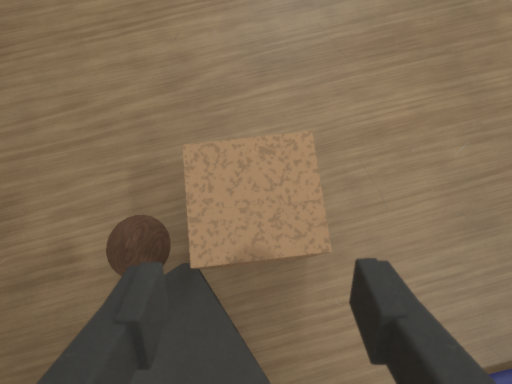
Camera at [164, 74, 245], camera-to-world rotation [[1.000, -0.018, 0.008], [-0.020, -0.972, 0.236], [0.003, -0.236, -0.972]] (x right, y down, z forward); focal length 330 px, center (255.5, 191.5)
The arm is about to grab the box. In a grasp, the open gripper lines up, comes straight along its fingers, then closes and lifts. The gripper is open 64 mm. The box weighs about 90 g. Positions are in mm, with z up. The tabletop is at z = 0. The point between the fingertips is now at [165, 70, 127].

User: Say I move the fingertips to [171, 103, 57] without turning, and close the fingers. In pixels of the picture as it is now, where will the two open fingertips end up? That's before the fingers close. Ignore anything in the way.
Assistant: [211, 221] and [322, 219]

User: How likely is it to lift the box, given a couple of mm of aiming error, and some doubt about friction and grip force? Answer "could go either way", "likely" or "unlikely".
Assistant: unlikely

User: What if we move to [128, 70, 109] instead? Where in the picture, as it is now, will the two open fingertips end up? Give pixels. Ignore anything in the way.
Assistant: [84, 285] and [245, 282]

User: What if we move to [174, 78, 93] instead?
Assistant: [206, 264] and [348, 261]
